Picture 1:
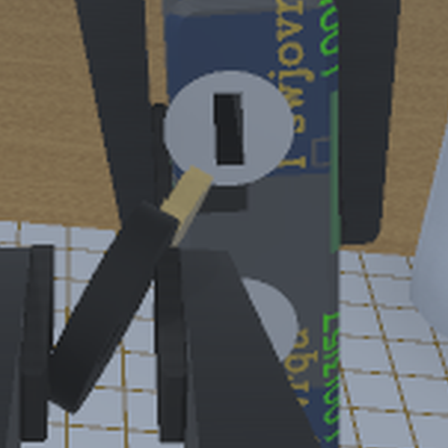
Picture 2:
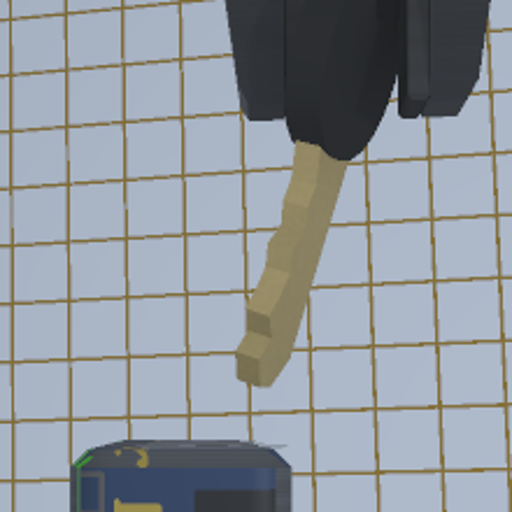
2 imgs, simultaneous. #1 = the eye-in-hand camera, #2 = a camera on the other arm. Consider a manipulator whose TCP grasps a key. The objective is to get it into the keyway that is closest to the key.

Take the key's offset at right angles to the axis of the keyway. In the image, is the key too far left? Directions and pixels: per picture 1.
Yes
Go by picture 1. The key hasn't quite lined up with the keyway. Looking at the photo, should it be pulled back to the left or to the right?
It should be pulled back to the right.
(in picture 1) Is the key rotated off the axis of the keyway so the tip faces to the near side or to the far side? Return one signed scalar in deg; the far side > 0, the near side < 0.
13
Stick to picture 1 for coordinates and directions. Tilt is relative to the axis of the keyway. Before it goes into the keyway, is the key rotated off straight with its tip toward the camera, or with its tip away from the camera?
It's rotated with its tip away from the camera.
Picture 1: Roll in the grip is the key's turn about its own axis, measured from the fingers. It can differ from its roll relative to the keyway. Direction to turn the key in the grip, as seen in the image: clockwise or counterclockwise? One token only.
counterclockwise
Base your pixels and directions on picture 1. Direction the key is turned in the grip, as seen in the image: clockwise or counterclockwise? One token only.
clockwise
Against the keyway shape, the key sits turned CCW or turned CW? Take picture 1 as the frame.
CW
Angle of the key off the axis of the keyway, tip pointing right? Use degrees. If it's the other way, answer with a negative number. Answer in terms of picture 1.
15
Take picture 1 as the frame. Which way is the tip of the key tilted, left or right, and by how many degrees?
Right, 15 degrees
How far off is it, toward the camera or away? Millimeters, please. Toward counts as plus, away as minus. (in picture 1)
-3.8 mm
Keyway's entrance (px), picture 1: x=228, y=129
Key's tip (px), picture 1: x=194, y=190
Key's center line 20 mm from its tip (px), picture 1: x=148, y=254
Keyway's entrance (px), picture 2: x=211, y=446
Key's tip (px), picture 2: x=253, y=383
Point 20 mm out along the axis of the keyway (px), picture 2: x=211, y=243
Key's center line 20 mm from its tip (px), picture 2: x=310, y=190
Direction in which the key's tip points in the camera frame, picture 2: [-0.27, 0.95, 0.17]
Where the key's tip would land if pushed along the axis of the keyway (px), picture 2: x=253, y=446
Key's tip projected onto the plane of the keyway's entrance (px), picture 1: x=191, y=162
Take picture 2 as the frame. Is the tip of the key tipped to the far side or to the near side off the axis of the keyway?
Far side
